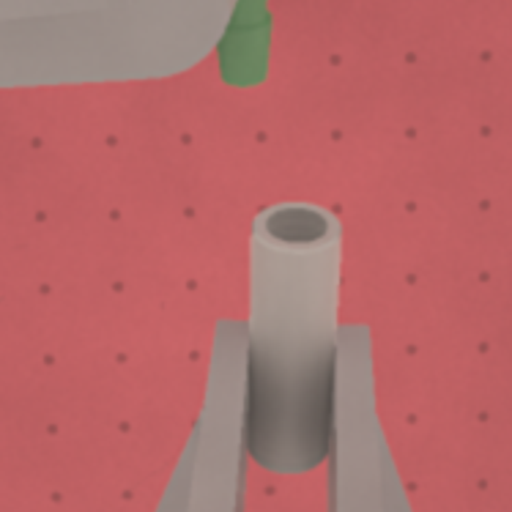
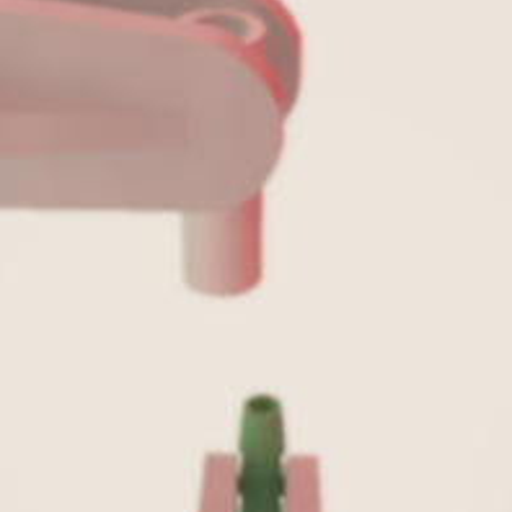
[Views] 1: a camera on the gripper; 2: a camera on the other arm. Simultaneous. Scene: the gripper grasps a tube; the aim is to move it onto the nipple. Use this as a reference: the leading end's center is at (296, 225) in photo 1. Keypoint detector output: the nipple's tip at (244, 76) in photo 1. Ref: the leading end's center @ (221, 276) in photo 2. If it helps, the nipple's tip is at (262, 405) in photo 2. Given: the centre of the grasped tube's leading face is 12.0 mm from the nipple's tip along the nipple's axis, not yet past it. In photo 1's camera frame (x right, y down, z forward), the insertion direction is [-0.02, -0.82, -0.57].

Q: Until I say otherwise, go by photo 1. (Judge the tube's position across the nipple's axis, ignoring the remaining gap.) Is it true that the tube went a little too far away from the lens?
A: No

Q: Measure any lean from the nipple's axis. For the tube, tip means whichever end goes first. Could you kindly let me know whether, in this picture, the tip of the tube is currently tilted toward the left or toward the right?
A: The tip is tilted toward the right.

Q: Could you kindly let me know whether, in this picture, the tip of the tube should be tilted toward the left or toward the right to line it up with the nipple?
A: The tip should be tilted toward the left.
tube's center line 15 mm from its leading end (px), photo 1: (291, 358)
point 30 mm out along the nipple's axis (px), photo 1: (251, 350)
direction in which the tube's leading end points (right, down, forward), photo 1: [0.02, -0.82, -0.57]
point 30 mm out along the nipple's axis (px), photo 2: (267, 136)
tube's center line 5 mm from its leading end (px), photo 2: (221, 233)
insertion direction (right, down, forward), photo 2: [-0.02, 0.80, 0.60]
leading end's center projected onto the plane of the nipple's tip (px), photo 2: (222, 373)
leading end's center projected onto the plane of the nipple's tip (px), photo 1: (296, 104)

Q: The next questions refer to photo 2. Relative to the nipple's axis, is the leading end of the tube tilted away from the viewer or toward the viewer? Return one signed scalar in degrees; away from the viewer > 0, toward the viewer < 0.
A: 2
